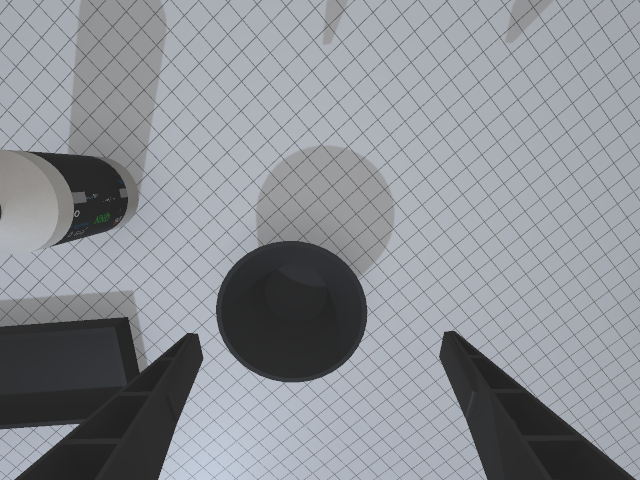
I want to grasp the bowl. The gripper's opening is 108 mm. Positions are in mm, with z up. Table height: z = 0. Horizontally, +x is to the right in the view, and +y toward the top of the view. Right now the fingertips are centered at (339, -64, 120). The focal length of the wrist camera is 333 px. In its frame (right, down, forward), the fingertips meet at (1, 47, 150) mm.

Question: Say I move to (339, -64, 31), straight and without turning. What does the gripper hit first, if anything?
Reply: The bowl

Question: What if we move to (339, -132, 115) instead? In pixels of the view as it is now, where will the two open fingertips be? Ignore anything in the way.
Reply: (213, 465) and (427, 463)

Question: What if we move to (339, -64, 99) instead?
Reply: (215, 324) and (426, 323)

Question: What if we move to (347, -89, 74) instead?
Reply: (242, 346) and (423, 344)

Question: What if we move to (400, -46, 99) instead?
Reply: (335, 291) and (551, 290)
